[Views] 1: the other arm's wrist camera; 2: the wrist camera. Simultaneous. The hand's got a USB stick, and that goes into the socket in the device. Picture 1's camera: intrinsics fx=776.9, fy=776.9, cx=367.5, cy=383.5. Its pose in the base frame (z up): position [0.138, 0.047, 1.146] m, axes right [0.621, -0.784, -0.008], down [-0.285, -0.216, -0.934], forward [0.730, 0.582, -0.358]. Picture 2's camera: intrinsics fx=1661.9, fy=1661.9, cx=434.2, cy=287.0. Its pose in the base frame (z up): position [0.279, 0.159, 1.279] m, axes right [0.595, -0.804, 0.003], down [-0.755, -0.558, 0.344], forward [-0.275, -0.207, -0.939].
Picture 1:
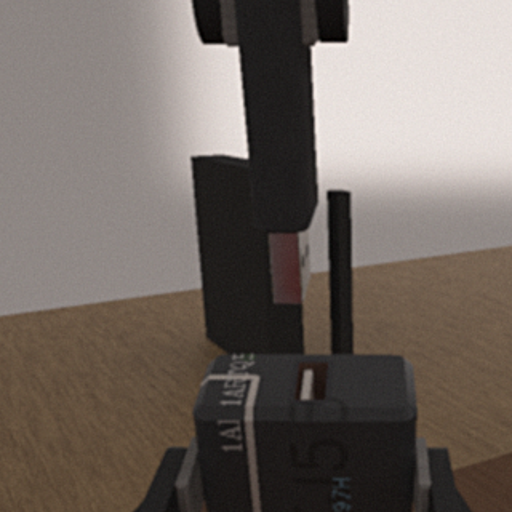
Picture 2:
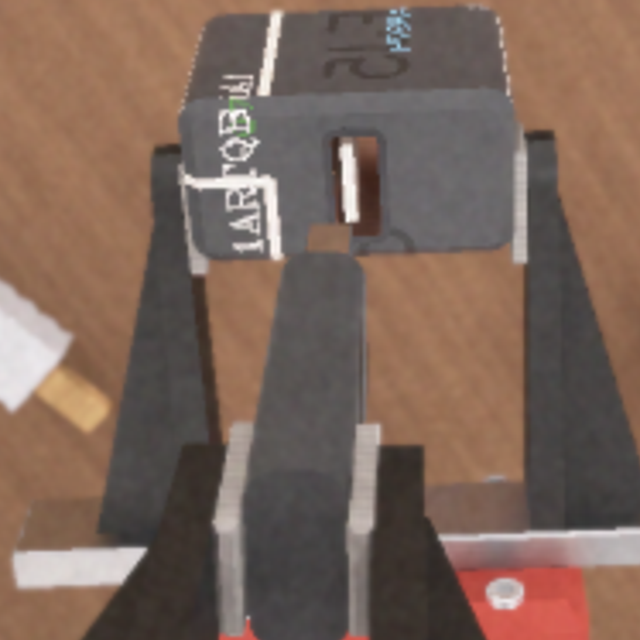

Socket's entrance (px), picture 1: (311, 380)
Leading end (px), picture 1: (293, 289)
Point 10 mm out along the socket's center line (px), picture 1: (309, 329)
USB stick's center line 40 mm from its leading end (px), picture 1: (274, 13)
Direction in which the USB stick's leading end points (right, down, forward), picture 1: [0.02, 0.87, 0.48]
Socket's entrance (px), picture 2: (356, 187)
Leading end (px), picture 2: (331, 274)
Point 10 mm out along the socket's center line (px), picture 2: (355, 229)
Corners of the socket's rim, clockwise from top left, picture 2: (330, 137), (376, 135), (382, 235), (337, 237)
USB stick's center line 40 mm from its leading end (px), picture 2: (305, 498)
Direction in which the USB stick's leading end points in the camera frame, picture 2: [0.00, -0.47, 0.88]
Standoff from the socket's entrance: 18 mm
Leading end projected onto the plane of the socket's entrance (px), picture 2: (336, 195)
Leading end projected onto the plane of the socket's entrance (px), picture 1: (298, 383)
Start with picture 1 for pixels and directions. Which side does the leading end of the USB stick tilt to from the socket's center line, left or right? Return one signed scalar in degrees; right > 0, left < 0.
1
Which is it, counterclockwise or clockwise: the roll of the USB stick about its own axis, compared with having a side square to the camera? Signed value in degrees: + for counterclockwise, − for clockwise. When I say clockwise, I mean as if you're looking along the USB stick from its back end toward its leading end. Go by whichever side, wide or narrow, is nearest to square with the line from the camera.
-9
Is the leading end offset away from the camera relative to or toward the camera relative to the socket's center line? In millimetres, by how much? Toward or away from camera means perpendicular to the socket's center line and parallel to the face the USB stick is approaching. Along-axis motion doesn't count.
Toward, 1 mm
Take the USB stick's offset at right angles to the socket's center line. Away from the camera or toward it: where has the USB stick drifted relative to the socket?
Toward it
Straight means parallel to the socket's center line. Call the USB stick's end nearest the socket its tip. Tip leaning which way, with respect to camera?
Toward the camera.
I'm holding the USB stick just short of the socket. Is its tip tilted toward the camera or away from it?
Toward the camera.
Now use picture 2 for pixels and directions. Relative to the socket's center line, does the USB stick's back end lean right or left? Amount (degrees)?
Left, 1 deg
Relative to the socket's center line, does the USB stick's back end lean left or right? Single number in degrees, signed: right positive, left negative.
-1
